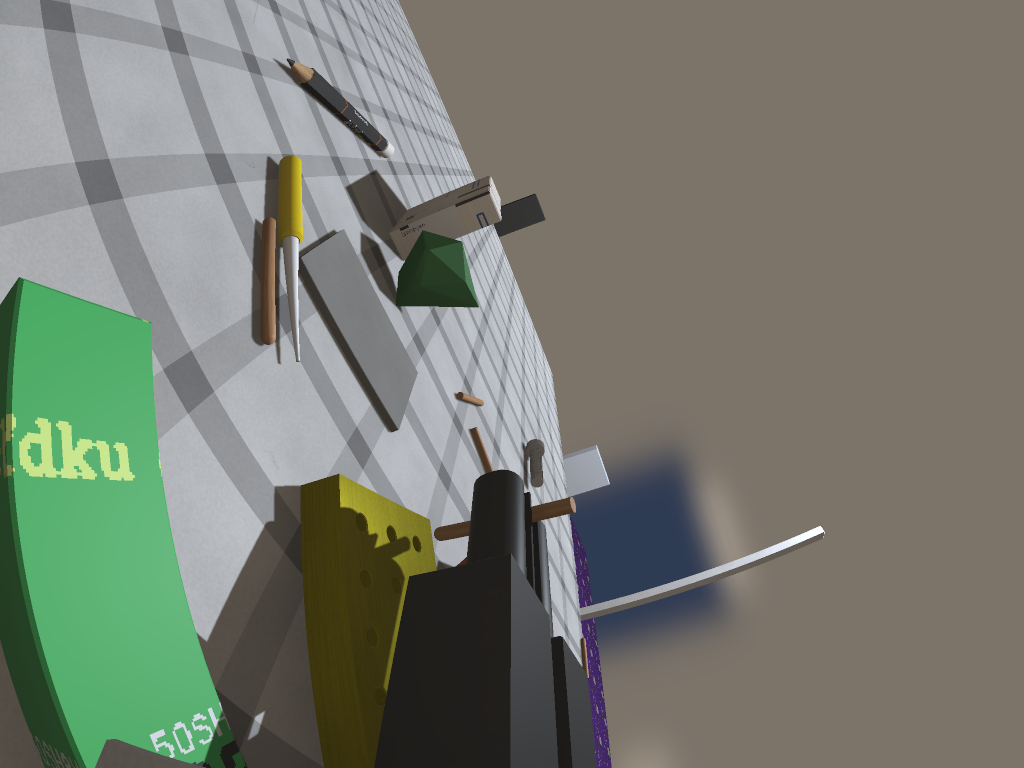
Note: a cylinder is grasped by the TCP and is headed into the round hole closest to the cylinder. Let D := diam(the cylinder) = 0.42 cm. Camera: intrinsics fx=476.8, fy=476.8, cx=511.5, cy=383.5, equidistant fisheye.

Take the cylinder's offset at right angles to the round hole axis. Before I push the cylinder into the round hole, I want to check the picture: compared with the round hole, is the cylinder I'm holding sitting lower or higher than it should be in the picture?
higher
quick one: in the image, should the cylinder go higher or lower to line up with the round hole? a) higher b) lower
b
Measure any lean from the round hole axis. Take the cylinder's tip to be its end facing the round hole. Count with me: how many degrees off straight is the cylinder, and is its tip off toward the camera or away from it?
9 degrees, away from the camera.
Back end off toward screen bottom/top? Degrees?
Toward screen bottom, 2°
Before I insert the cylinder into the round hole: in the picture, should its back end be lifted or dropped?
Lifted
